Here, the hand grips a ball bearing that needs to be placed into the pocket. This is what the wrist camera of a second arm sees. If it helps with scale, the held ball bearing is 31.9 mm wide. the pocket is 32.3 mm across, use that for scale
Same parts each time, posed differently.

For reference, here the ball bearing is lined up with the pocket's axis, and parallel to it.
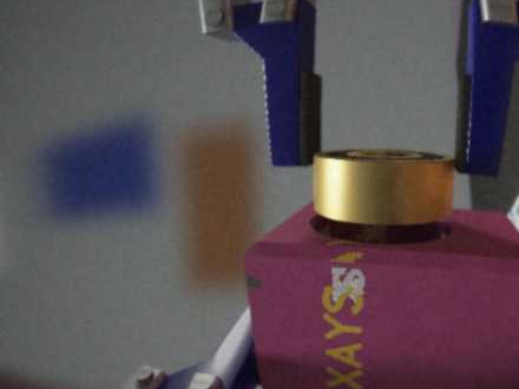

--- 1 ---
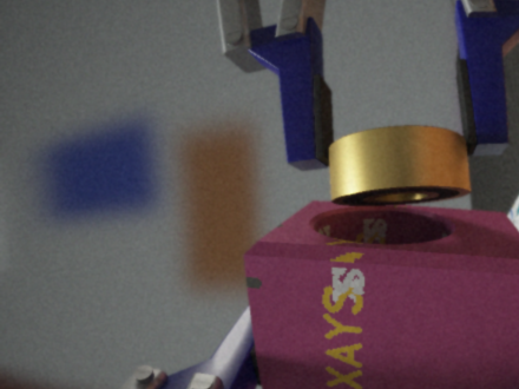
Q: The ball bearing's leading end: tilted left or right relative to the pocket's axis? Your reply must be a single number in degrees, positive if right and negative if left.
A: 6.2

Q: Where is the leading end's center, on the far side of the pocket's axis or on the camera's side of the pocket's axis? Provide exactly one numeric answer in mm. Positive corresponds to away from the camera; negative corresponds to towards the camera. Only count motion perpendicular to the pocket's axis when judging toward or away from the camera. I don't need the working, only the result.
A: -0.5

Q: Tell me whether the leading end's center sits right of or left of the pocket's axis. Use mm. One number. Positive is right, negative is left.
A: 4.1

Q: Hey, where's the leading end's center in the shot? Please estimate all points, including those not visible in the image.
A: (401, 197)

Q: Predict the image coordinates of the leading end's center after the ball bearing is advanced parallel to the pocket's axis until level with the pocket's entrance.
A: (400, 222)

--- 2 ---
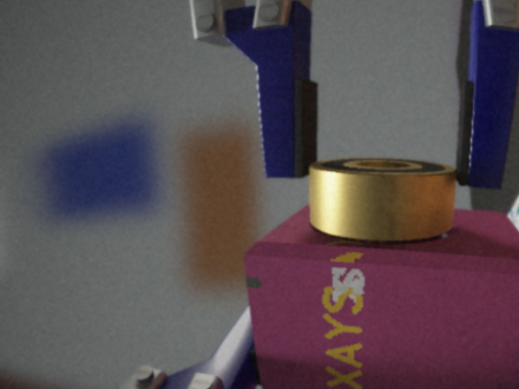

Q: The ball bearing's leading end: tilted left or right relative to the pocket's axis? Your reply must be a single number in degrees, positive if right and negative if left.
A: 0.0

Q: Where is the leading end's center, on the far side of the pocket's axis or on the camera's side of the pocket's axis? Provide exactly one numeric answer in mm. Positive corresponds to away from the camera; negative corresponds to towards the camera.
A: -3.8

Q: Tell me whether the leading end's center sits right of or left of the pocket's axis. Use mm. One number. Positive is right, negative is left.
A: -0.3

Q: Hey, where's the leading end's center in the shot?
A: (381, 218)

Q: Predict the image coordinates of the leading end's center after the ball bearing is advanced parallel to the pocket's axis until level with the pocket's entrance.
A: (381, 225)

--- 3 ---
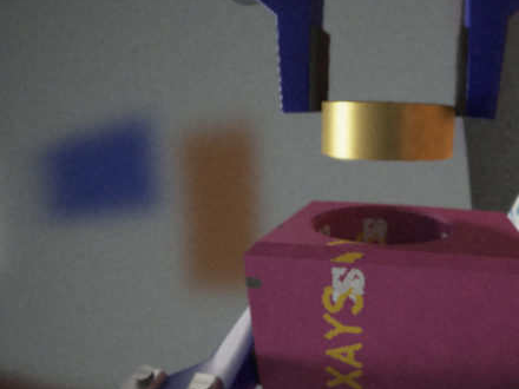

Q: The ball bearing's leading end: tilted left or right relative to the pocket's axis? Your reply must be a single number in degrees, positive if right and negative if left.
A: 0.1

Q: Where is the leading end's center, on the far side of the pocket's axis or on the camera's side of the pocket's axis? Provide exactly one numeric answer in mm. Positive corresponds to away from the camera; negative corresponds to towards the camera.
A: 7.9

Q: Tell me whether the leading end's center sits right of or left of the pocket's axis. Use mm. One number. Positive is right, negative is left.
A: 0.6

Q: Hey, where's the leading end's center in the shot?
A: (387, 151)

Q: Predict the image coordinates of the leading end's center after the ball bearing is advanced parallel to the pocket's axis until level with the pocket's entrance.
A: (385, 213)
